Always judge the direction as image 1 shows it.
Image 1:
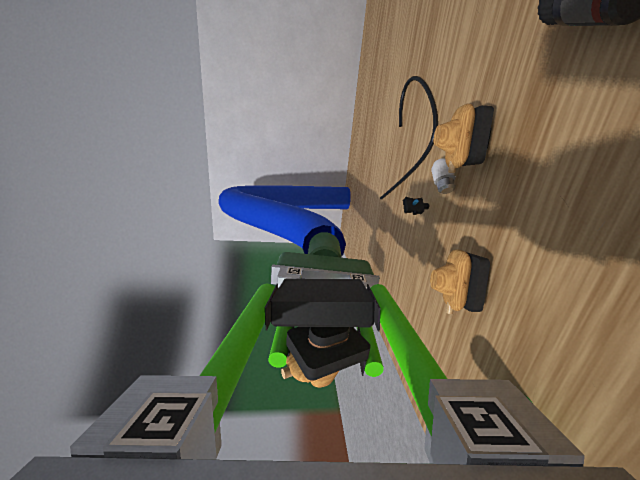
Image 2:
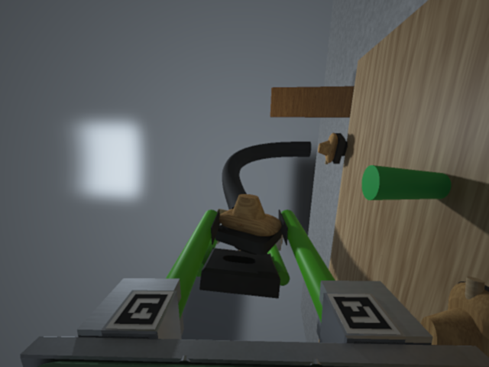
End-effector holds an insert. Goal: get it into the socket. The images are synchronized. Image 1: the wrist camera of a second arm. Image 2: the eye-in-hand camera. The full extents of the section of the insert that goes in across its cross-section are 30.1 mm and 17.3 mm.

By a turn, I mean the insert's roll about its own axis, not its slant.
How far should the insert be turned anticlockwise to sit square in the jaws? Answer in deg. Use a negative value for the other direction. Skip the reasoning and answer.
-30.5
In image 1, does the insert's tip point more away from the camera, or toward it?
Toward
